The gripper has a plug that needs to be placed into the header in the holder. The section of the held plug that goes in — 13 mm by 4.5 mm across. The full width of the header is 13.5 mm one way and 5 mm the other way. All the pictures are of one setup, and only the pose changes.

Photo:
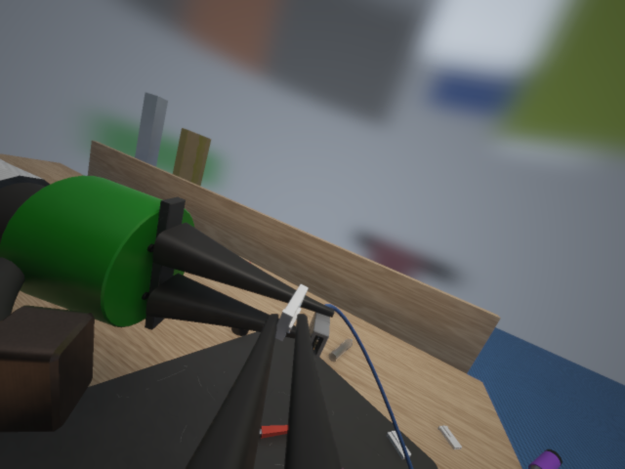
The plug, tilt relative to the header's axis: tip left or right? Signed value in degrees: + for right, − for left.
8
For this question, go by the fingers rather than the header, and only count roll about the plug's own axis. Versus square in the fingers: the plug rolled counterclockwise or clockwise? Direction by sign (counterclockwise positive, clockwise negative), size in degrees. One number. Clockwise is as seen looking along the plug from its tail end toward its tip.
-21
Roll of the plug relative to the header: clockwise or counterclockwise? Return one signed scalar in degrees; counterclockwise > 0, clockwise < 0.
-2
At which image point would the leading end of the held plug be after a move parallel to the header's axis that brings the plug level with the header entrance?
(300, 294)

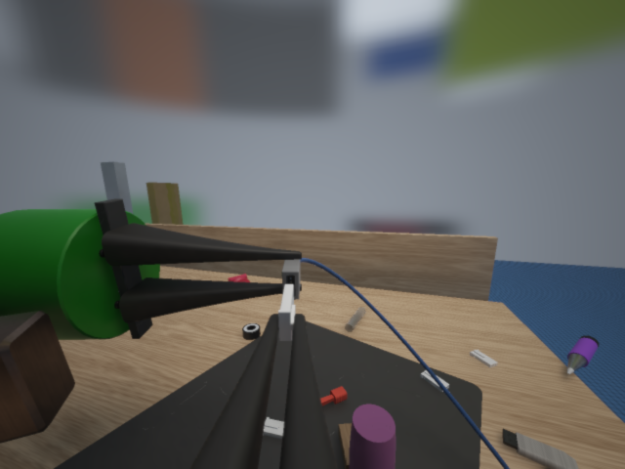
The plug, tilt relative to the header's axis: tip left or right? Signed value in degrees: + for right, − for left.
0
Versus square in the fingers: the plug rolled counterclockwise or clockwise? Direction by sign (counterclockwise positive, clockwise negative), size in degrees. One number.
0
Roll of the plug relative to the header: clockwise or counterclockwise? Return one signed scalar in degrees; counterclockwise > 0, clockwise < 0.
0
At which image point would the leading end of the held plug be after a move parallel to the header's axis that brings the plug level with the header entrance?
(290, 286)

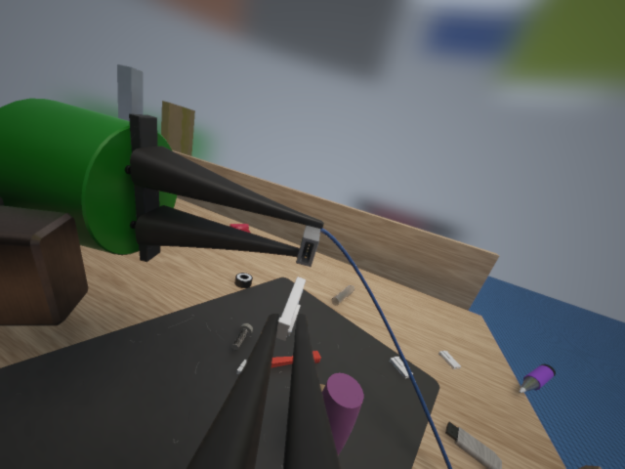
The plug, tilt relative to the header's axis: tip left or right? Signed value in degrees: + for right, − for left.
7
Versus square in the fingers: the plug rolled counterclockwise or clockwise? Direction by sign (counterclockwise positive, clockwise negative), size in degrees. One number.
-11
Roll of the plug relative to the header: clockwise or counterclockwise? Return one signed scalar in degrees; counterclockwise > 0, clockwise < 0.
0
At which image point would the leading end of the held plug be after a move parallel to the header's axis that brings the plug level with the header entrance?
(303, 265)

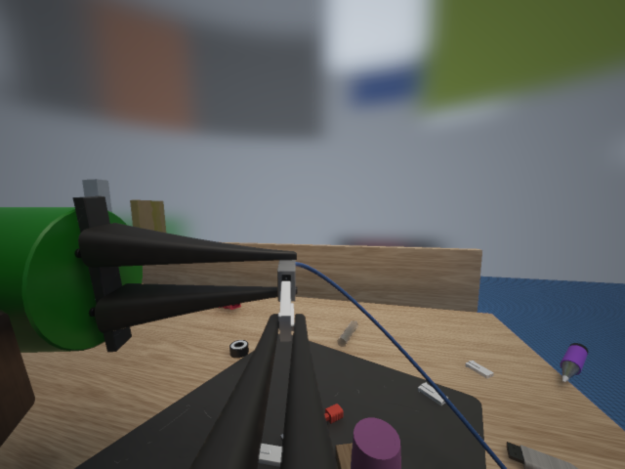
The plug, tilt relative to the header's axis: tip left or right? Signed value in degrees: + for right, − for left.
-2
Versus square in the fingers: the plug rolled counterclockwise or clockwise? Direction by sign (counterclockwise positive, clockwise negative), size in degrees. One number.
-1
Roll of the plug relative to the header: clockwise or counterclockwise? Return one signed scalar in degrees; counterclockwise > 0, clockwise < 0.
1
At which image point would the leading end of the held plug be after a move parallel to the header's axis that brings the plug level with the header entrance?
(286, 289)

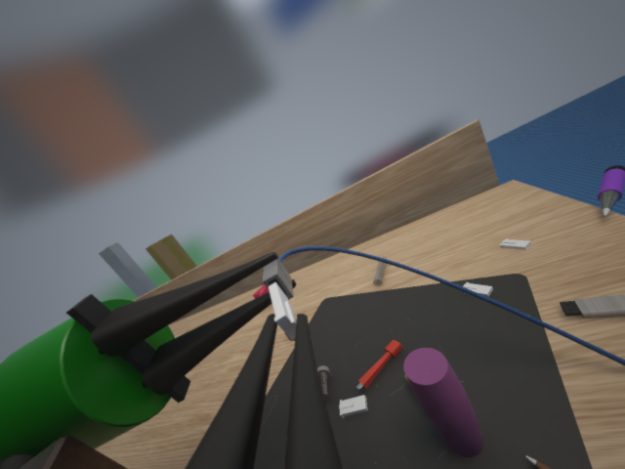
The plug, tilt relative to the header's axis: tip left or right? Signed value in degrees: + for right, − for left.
-9
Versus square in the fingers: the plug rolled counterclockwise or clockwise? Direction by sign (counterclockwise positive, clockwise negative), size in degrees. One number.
27
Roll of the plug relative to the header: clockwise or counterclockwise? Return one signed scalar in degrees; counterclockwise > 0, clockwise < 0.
-1
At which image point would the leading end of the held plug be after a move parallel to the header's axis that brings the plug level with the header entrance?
(278, 286)

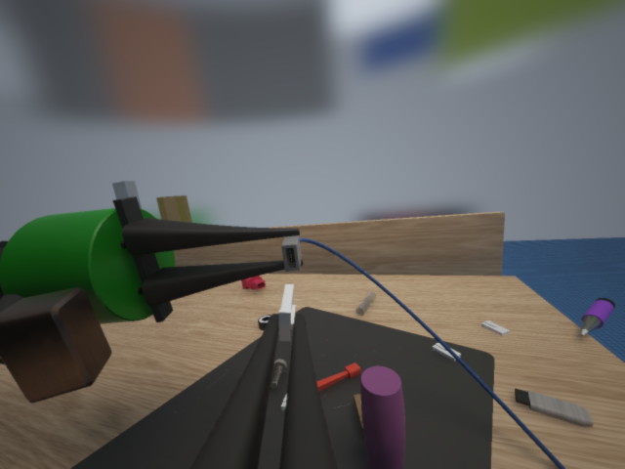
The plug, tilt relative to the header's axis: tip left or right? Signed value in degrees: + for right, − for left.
-1
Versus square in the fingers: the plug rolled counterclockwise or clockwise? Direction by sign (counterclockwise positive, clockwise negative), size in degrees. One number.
-2
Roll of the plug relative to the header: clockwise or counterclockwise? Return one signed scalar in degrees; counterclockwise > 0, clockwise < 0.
-8
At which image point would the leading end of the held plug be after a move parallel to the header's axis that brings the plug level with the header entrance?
(293, 272)

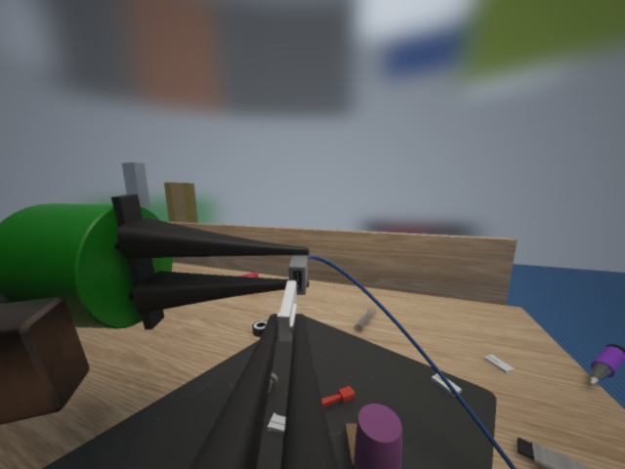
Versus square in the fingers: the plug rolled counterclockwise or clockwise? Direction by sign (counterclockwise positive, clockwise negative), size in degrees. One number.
1
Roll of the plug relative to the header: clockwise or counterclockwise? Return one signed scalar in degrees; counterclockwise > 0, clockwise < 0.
0
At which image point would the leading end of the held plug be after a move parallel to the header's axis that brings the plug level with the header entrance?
(294, 280)
